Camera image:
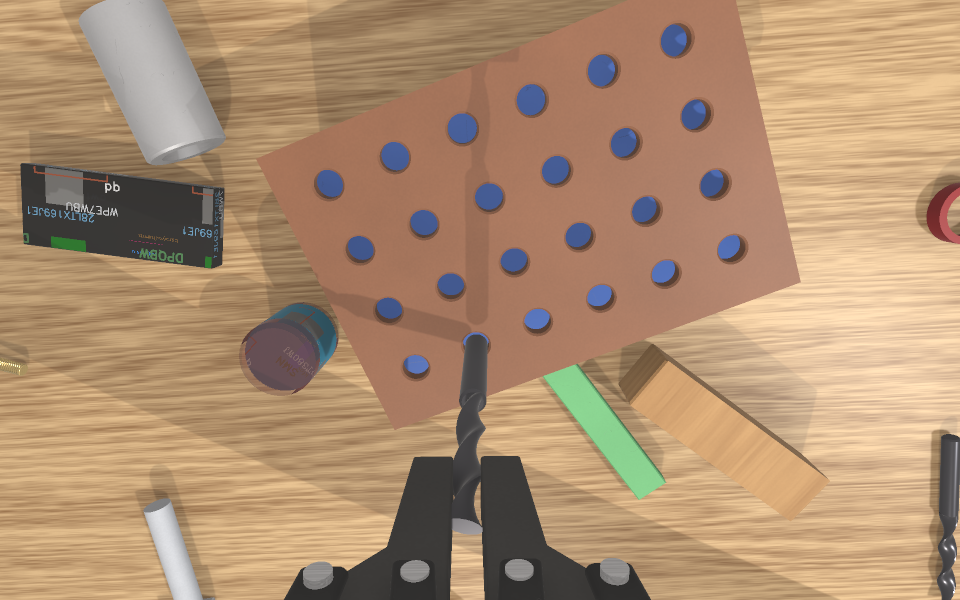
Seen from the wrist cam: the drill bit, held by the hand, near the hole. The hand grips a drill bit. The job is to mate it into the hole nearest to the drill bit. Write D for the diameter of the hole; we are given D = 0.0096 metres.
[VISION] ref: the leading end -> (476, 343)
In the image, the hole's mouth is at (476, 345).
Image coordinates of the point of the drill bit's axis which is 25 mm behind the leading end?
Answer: (474, 375)

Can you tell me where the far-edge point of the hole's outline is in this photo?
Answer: (476, 357)

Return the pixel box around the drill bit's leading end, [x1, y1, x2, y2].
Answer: [467, 335, 485, 351]

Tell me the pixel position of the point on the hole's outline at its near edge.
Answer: (475, 333)

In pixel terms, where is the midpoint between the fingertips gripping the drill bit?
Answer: (466, 481)

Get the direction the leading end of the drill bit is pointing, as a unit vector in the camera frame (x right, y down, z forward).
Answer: [0.02, -0.32, 0.95]

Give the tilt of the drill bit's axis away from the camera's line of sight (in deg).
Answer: 23

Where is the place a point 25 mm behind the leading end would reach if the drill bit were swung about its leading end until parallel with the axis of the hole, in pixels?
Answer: (477, 375)

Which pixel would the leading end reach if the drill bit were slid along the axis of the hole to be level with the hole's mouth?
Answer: (476, 336)

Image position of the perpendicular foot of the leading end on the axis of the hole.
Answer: (476, 352)

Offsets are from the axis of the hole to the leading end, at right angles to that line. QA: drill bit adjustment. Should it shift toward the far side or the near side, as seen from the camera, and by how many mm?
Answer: Far side, 3.4 mm

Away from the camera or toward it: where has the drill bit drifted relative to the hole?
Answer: Toward it
